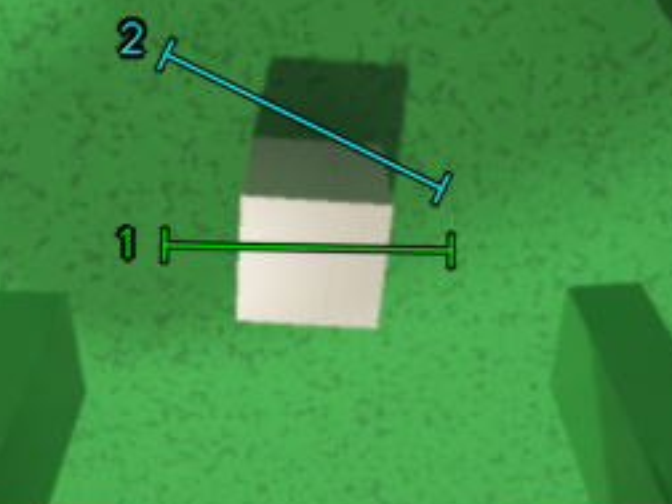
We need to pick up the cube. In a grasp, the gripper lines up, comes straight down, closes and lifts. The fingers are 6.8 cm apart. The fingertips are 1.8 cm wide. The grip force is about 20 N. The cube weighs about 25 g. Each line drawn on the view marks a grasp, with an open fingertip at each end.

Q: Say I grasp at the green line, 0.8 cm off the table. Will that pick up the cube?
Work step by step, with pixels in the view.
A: Open fingertips: (164, 245) and (451, 250)
Way in: clear.
The fingers overlap it by 2.2 cm from their tips.
Width at the pads: 3.0 cm
Once gripped, the pads press on it head-on.
Weight: about 25 g
Center of mass: (312, 229), 1.1 cm horizontally from the middle of where it's gripped
The pads can hold that.
Answer: Yes.
